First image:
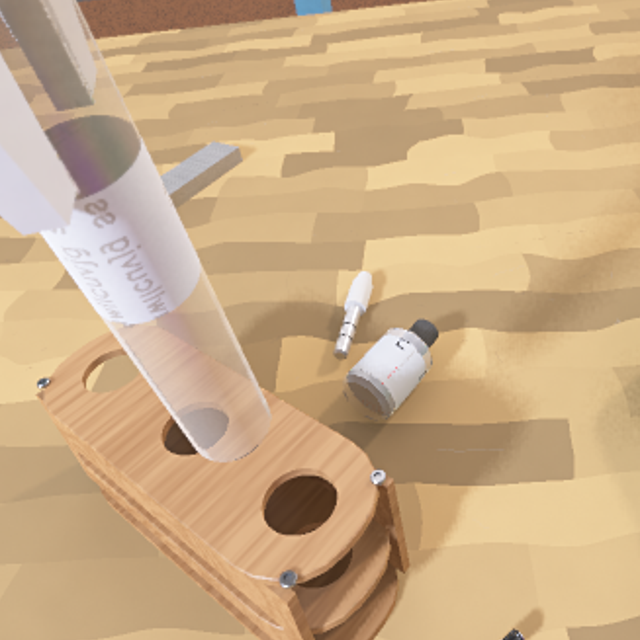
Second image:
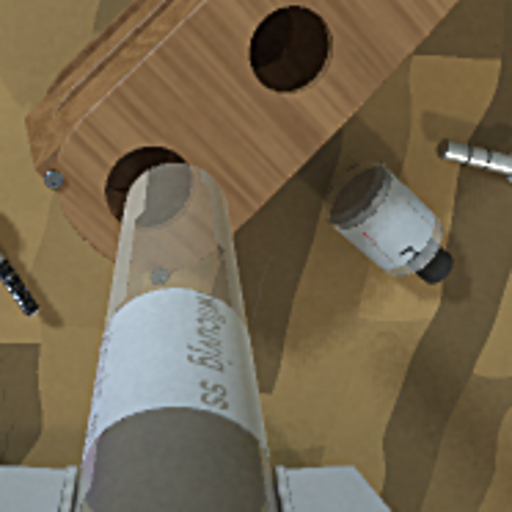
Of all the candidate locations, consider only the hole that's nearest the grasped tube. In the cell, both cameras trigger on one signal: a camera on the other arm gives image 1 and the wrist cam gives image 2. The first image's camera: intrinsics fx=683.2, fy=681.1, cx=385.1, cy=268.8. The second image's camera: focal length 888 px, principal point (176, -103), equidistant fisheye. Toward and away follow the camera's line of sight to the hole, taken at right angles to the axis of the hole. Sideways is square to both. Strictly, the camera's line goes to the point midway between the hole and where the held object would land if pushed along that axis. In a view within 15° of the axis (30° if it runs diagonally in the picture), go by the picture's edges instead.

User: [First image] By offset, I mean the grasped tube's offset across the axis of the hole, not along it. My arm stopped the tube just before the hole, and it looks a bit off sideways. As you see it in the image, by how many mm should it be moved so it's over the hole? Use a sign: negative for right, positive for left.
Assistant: -8.8 mm

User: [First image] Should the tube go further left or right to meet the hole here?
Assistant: right

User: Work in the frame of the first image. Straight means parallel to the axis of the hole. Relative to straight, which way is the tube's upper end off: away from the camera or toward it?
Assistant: Its upper end is off toward the camera.

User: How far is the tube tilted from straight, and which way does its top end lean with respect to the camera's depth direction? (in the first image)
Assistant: 12 degrees, top end toward the camera

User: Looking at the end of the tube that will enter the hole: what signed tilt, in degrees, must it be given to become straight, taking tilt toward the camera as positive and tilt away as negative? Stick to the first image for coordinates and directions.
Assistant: 12°
